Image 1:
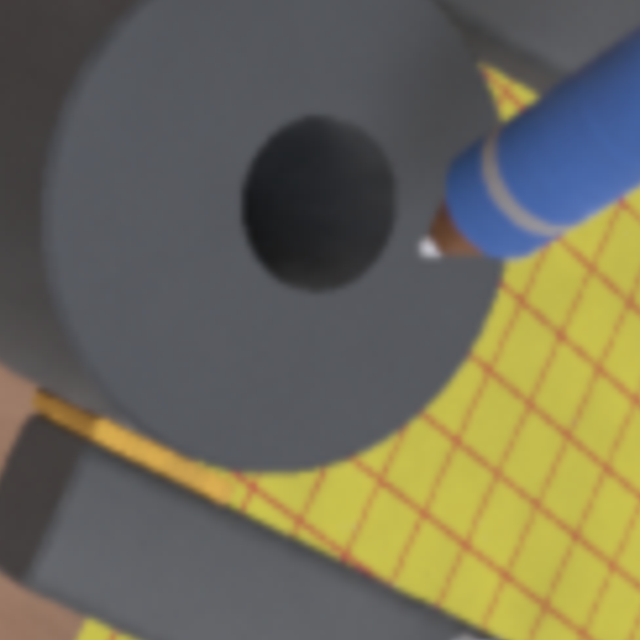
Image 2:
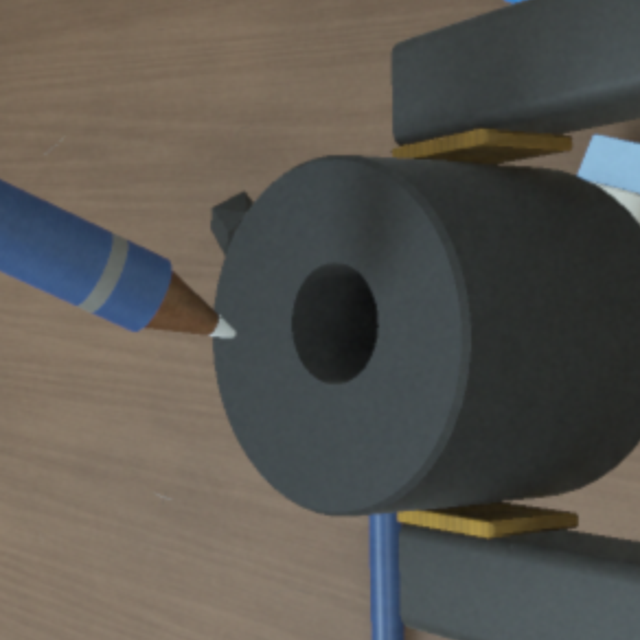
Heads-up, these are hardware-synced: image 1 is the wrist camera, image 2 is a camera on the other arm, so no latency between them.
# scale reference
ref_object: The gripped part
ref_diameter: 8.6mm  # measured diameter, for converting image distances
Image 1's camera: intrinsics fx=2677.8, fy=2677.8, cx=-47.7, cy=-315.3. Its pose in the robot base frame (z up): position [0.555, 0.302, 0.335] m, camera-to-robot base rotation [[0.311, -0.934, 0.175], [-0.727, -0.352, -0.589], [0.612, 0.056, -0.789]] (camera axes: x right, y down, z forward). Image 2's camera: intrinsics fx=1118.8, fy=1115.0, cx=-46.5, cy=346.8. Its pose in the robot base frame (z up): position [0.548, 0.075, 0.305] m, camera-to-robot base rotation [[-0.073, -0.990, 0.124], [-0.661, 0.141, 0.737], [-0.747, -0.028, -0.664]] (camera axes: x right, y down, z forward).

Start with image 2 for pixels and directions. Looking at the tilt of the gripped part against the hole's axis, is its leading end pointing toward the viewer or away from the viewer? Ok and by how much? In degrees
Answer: Toward, 11°
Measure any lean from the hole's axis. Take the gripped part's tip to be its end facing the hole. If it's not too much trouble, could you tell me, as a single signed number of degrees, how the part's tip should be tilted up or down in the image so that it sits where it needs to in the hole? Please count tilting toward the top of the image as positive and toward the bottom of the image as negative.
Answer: +24°
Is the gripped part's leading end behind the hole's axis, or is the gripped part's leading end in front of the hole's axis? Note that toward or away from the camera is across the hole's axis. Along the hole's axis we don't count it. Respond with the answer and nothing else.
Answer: In front
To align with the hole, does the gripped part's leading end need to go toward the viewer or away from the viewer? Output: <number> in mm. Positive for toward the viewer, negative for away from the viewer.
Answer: -1.5
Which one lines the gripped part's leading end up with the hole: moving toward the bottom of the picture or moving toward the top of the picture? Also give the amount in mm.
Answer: Up, 1.0 mm
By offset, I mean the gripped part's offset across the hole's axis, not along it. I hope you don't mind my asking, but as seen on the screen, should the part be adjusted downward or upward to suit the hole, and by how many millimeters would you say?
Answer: Upward, 1.0 mm
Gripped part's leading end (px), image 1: [426, 249]
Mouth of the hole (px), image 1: [319, 203]
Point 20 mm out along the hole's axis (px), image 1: [451, 237]
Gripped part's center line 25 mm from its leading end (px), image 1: [608, 127]
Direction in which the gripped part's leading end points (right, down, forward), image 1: [-0.35, 0.49, 0.80]
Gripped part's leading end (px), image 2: [233, 334]
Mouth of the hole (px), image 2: [332, 323]
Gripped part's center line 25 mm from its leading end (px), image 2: [29, 239]
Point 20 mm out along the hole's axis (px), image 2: [187, 325]
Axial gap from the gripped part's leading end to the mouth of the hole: 15.1 mm
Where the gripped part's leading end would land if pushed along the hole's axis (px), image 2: [342, 332]
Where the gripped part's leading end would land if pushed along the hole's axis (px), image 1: [329, 223]
